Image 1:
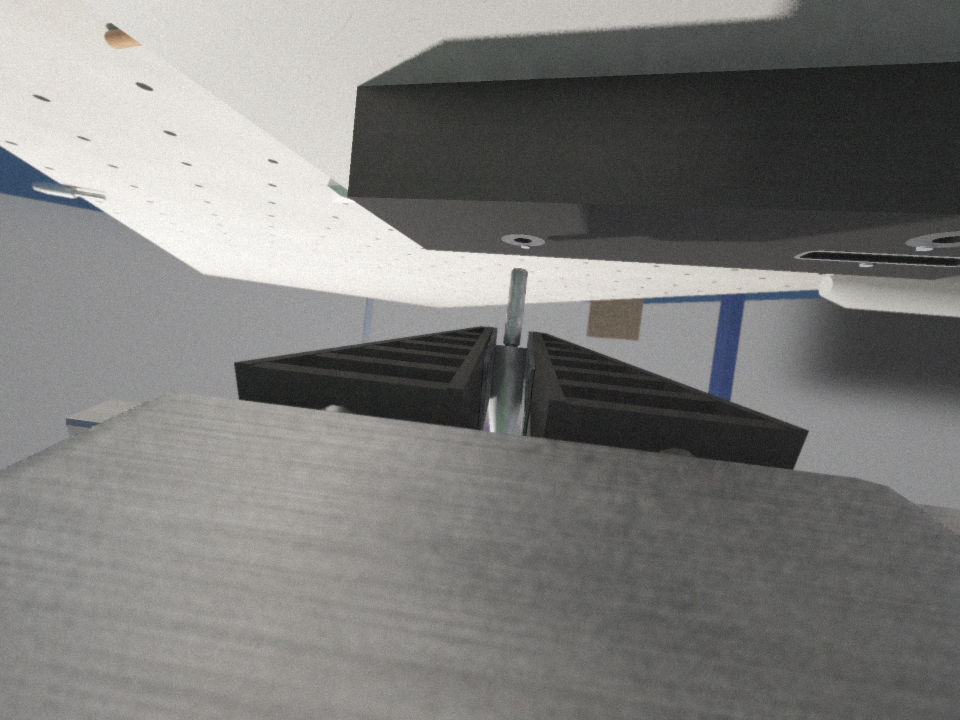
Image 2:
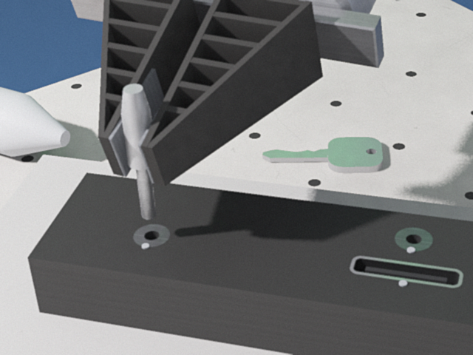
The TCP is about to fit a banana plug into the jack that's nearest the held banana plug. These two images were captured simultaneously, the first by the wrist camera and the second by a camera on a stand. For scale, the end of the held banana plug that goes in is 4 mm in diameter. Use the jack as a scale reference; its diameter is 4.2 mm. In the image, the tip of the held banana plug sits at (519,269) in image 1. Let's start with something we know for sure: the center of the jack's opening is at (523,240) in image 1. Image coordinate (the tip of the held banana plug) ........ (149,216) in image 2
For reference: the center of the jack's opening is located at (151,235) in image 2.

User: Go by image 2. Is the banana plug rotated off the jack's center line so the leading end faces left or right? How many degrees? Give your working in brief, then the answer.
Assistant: Leading end at (149,216)
30 mm back along its center line: (137,123)
If it were straight, that would be at (137,123)
The difference has a component of 0.0 px right
At about 3.94 px/mm, that's 0.0 / 3.94 = 0.0 mm
Its rear end leans asin(0.0 / 30) = 0° that way
=> 0 degrees
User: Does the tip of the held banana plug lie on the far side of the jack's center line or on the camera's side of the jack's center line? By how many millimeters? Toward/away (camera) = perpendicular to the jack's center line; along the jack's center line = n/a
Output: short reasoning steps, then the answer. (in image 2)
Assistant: Image 2: leading end at (149,216), jack at (151,235)
Image 1: leading end at (519,269), jack at (523,240)
Let g be the gap along the axis, d the offset away from image 2's camera, and s the offset to the right in image 2
s ≈ 0.0 mm
In image 2 it looks 5.2 mm out along the axis: 0.79 g + 0.61 d = 5.2
In image 1 it looks 6.4 mm out along the axis: 0.97 g - 0.21 d - 0.13 s = 6.4
Solving: g = 6.6 mm, d = 0.0 mm
=> 0.0 mm
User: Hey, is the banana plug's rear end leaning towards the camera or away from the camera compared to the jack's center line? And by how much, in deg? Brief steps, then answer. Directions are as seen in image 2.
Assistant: Leading end at (149,216)
30 mm back along its center line: (137,123)
If it were straight, that would be at (137,123)
The difference has a component of 0.1 px towards the camera
At about 2.06 px/mm, that's 0.1 / 2.06 = 0.0 mm
Its rear end leans asin(0.0 / 30) = 0° that way
=> 0 degrees
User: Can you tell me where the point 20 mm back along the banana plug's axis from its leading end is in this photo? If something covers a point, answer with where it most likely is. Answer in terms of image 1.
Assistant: (510,354)
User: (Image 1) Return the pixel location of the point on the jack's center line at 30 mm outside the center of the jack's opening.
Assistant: (508,369)
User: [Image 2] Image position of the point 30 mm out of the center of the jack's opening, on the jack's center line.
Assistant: (140,144)
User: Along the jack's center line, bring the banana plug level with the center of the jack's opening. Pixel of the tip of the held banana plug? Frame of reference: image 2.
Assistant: (151,235)
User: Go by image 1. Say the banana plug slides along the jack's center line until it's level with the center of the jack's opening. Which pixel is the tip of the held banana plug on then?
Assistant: (523,240)
